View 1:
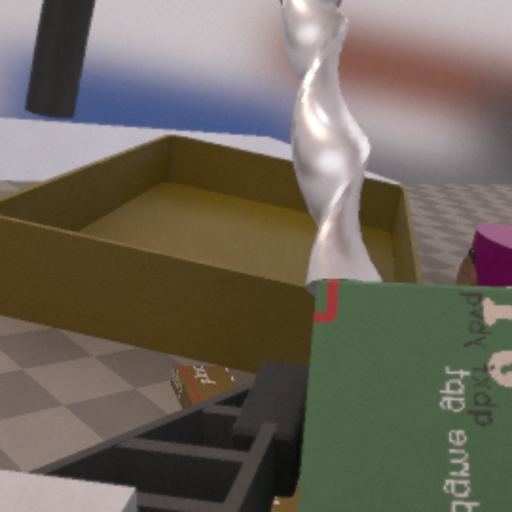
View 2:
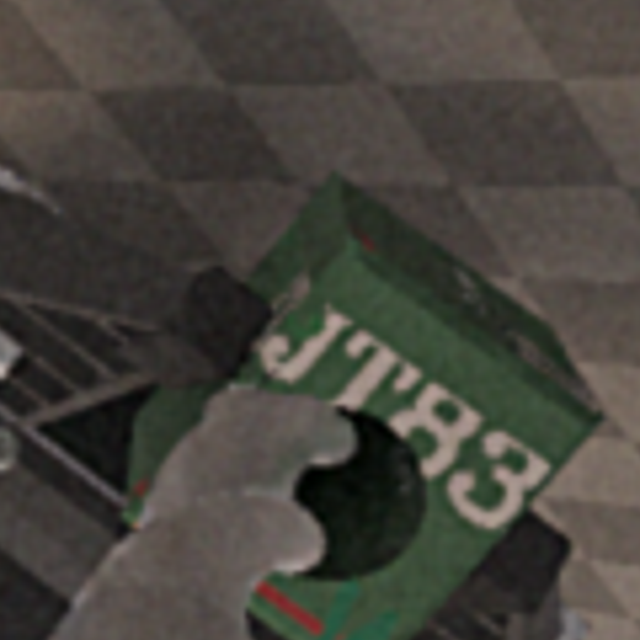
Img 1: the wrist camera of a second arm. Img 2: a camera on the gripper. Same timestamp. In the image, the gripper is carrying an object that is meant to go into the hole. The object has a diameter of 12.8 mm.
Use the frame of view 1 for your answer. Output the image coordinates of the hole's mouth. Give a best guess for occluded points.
[420, 340]

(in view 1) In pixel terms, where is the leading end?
[348, 291]

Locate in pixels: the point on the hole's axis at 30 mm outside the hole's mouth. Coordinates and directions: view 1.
[417, 165]

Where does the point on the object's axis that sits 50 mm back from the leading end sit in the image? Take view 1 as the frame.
[319, 58]

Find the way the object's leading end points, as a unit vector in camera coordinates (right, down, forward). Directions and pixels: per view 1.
[0.10, 0.74, -0.66]

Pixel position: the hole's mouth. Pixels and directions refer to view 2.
[331, 494]

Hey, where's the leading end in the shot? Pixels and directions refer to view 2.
[279, 426]

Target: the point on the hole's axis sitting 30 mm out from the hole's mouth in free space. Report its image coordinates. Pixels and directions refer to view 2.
[351, 623]

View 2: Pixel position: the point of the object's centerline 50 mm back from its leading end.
[201, 594]

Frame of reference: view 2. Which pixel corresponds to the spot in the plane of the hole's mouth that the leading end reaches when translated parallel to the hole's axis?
[276, 394]

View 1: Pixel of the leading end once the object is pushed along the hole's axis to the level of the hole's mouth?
[345, 354]

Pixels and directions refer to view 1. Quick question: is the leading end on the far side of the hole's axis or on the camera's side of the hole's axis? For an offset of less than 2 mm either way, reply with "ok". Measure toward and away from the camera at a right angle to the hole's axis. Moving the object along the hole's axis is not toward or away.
Far side

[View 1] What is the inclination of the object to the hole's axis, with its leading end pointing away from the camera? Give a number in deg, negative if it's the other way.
1

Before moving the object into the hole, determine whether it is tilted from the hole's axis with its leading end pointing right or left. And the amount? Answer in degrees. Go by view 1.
Right, 9 degrees

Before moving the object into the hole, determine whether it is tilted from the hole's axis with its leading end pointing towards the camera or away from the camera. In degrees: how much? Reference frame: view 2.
Away, 6 degrees
